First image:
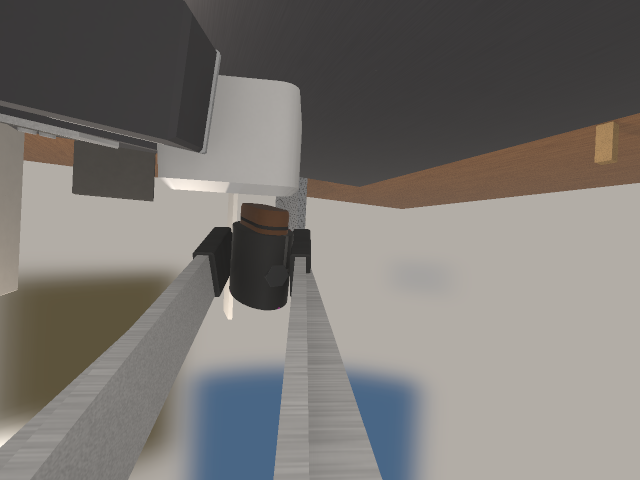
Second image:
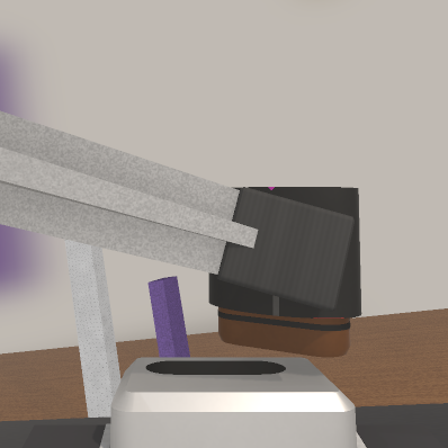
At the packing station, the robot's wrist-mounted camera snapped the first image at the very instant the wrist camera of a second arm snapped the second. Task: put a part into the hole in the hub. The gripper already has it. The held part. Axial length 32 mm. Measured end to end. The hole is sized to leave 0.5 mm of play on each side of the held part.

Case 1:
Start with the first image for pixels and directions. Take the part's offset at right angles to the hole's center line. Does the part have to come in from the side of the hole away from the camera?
Yes

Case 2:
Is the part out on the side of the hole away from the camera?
Yes

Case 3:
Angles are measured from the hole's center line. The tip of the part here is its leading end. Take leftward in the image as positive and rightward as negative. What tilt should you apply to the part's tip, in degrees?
3°

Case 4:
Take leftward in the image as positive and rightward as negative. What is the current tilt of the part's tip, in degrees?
-3°

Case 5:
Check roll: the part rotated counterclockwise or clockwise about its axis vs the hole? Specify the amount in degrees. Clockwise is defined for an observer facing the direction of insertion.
clockwise, 30°

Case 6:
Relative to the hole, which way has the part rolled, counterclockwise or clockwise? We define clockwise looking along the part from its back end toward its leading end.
clockwise

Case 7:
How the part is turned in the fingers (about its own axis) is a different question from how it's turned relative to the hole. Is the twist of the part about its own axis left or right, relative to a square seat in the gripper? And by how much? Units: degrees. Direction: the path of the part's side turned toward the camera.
right, 30°

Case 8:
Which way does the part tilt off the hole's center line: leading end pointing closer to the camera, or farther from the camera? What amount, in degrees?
closer, 1°
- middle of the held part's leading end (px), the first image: (264, 206)
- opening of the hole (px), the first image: (258, 194)
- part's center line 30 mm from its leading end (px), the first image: (258, 286)
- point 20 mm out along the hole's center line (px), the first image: (256, 258)
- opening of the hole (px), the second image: (215, 367)
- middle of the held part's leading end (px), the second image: (281, 344)
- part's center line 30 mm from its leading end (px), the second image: (280, 198)
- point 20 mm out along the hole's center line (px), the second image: (214, 267)
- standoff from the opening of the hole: 4.4 mm
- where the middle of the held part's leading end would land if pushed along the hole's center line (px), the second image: (281, 367)
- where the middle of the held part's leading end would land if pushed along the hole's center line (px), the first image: (264, 194)
